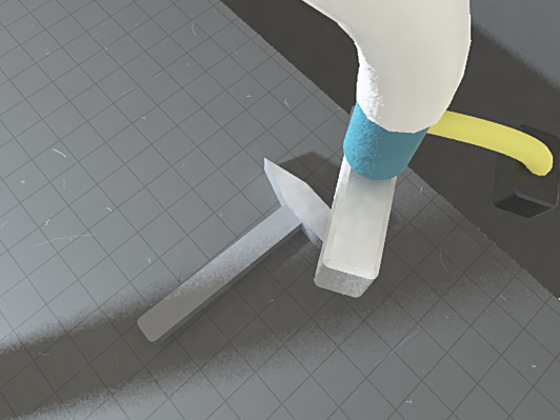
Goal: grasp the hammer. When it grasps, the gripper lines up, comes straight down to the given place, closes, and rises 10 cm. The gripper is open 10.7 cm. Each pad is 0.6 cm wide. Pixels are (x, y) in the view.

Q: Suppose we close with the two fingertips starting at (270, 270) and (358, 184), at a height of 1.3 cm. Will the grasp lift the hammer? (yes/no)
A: yes
